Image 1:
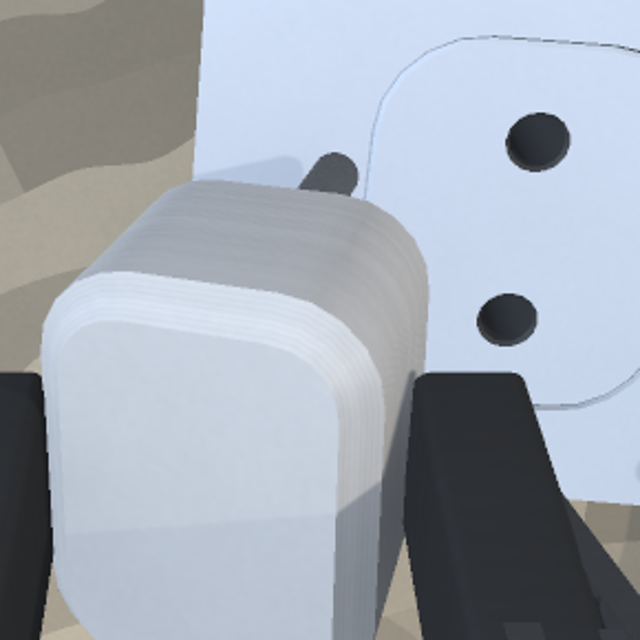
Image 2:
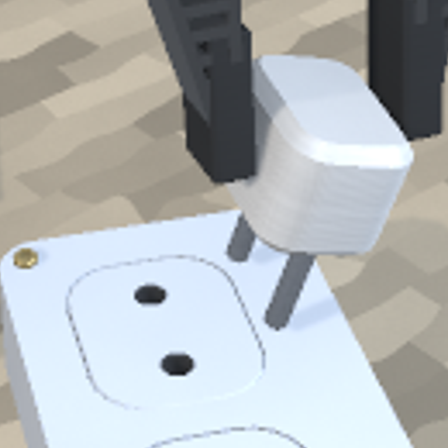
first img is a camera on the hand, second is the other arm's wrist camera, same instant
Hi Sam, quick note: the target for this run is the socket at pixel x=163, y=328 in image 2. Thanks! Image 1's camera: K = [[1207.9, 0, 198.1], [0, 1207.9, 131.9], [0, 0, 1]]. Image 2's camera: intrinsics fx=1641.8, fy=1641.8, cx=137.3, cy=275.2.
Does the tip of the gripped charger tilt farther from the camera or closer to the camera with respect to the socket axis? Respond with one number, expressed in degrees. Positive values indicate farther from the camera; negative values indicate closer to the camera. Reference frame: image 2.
-5
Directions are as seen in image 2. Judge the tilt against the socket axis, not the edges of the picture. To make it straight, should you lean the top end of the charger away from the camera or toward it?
toward
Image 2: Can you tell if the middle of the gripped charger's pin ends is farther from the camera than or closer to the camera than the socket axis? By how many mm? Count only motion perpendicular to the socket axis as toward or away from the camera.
farther, 9 mm
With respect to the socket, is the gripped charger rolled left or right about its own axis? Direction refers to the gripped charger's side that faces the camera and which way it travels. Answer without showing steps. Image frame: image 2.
right
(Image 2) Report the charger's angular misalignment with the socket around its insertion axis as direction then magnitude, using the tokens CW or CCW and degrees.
CCW 4
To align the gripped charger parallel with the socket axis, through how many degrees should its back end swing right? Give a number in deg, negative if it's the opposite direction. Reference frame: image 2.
-15
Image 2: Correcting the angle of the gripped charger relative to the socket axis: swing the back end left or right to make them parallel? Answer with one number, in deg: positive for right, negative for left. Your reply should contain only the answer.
-15
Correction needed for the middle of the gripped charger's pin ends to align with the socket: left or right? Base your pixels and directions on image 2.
left
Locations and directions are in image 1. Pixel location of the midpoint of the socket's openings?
(522, 233)
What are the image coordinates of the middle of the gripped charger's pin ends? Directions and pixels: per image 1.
(334, 264)
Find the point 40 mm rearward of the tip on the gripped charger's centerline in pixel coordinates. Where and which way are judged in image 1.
(198, 505)
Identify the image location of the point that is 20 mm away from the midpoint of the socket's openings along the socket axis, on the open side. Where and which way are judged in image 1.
(570, 337)
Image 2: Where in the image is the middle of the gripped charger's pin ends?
(254, 289)
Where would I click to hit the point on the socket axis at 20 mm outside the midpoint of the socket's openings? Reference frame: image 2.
(164, 241)
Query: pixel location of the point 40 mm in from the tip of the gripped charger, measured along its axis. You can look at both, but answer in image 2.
(329, 104)
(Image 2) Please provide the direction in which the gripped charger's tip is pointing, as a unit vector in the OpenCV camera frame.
[-0.27, 0.78, 0.57]
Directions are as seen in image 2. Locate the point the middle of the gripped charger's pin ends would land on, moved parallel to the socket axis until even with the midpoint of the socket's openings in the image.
(254, 299)
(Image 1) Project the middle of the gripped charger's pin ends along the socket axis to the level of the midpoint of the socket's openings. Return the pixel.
(333, 254)
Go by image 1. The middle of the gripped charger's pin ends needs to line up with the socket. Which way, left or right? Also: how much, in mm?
right, 18 mm
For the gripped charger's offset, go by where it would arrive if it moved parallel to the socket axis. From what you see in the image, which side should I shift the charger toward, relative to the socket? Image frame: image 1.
The right
